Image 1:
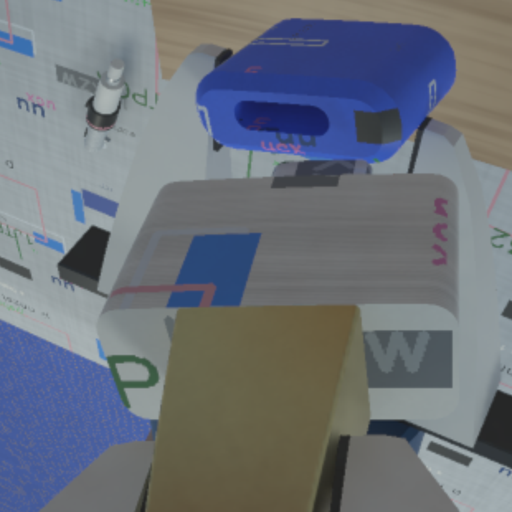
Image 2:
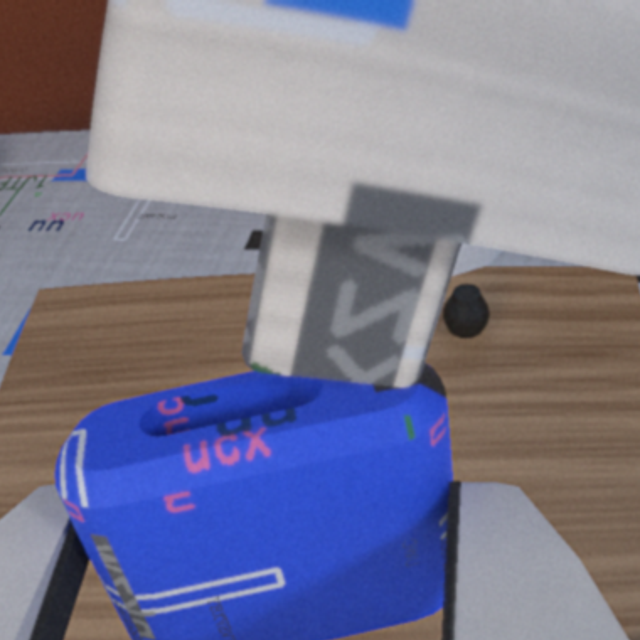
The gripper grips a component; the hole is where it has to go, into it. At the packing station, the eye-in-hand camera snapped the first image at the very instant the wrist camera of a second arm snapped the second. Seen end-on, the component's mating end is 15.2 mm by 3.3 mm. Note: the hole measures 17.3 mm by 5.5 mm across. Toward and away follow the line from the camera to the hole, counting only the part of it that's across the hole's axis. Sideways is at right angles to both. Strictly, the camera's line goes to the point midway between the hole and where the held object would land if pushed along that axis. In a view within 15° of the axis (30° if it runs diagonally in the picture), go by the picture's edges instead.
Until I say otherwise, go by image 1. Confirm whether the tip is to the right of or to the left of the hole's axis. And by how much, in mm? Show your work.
Tip at (323, 168), hole at (280, 118)
Gap along the axis ≈ 5.1 mm
Pushed straight in, it lands at (337, 153)
Its miss has a component of 65.4 px right
Scale that way ≈ 6.27 px/mm
Offset = 65.4 / 6.27 = 10.4 mm
Answer: 10.4 mm right

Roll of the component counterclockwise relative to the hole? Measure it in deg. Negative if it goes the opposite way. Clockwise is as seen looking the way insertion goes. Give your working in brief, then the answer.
Across its tip, its midline runs from (277, 170) to (369, 167)
Matched to the hole, that would run from (277, 172) to (369, 166)
So it's rolled about 2° clockwise
Answer: -2

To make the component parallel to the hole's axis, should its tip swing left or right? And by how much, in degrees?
14° right

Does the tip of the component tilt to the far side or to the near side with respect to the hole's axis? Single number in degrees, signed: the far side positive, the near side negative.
+14
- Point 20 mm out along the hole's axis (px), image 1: (212, 181)
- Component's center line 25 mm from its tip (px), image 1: (299, 266)
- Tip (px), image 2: (331, 369)
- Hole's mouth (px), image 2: (230, 403)
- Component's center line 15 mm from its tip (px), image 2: (372, 204)
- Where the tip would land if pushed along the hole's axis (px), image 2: (339, 417)

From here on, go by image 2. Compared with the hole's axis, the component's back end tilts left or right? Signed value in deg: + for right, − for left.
+19

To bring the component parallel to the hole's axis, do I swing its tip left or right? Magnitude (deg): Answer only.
19° right

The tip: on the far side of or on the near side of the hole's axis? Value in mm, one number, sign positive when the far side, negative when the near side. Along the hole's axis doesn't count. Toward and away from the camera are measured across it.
-5.7

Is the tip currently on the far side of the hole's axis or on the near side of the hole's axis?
Near side
